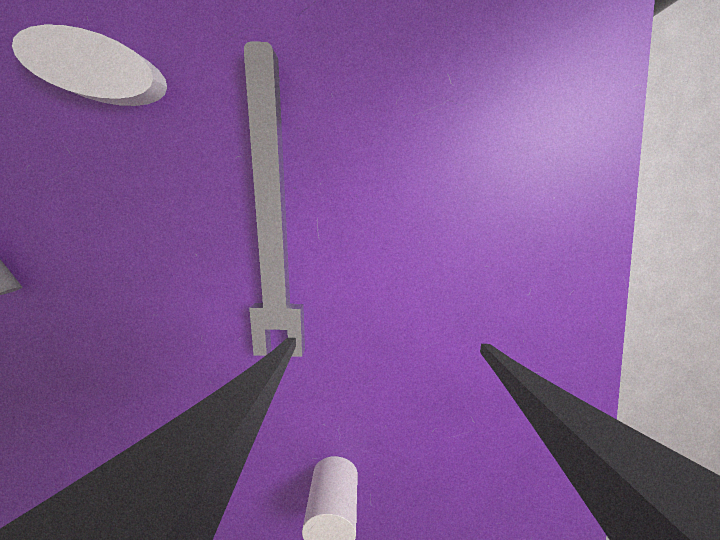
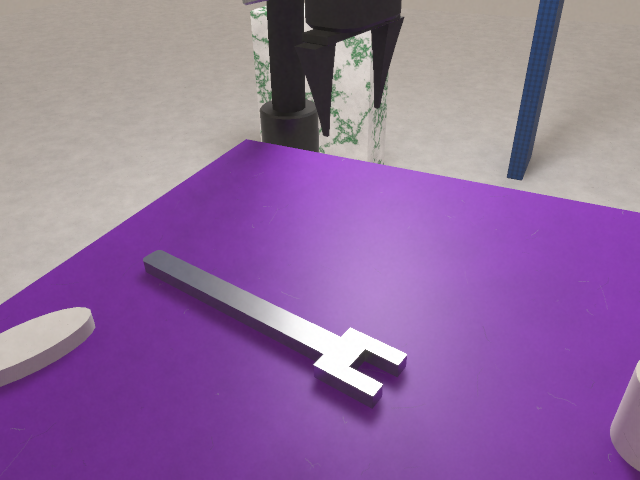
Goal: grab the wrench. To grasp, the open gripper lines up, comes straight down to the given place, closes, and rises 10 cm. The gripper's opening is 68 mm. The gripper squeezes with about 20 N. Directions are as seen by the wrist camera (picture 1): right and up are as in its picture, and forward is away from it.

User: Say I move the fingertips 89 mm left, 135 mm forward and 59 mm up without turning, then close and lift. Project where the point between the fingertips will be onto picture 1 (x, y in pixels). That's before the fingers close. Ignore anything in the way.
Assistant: [272, 235]

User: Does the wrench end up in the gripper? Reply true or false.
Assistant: true

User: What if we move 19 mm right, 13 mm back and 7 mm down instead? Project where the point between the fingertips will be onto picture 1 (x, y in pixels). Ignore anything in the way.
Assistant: [453, 378]

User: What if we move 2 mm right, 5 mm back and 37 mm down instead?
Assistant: [394, 454]

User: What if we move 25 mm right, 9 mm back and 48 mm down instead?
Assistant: [464, 497]

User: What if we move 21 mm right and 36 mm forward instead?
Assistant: [421, 324]

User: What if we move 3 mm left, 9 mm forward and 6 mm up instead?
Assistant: [378, 324]

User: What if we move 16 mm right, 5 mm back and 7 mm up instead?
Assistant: [436, 328]

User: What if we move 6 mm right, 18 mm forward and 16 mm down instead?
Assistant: [397, 368]

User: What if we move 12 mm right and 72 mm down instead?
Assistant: [421, 539]
